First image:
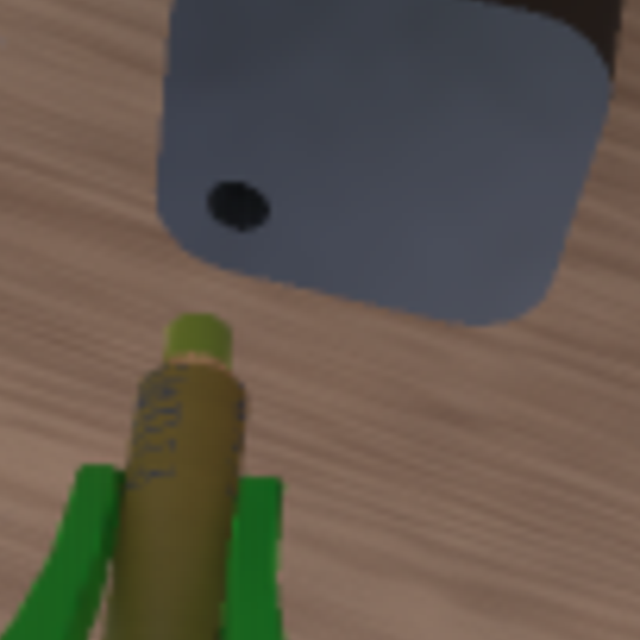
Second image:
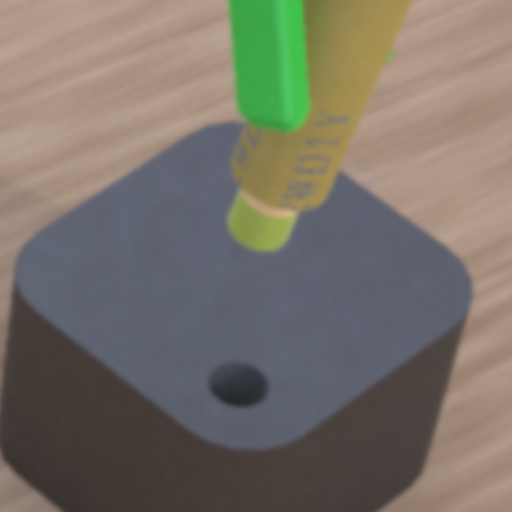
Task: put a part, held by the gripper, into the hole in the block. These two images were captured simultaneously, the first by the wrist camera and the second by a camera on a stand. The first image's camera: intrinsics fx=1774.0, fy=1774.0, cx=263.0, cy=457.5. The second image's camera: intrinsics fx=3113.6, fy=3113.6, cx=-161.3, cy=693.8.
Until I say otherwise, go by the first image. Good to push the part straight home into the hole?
Not yet. Tilt the part's rear end 9° left and 4° closer to the camera, pivoting on its tip. Shift the part 0.6 mm left and 2.6 mm farther from the camera. Then push it straight in.
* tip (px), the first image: (200, 333)
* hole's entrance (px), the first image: (237, 206)
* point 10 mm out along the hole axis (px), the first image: (218, 262)
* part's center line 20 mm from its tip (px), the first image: (182, 484)
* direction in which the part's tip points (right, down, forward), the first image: [0.07, -0.82, 0.57]
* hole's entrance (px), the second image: (238, 384)
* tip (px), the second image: (256, 230)
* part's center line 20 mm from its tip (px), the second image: (311, 101)
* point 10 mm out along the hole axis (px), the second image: (250, 328)
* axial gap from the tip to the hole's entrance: 23.9 mm
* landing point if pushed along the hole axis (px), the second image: (229, 370)
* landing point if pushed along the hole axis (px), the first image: (247, 192)
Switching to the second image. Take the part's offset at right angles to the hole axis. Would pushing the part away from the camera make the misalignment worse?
Yes
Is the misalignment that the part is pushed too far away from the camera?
Yes
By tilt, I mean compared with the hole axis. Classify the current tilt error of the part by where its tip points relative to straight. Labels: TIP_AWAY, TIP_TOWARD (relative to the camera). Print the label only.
TIP_TOWARD
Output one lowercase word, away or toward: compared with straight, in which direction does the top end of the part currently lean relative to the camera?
away
